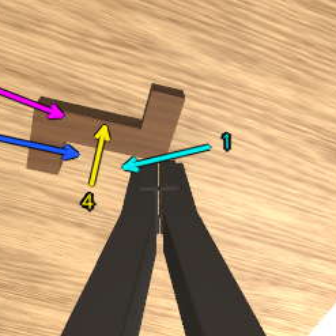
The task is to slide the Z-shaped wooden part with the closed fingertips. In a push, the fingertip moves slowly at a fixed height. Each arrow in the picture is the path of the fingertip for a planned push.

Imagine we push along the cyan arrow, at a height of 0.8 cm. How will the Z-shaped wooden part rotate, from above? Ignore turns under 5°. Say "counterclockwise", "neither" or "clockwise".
clockwise
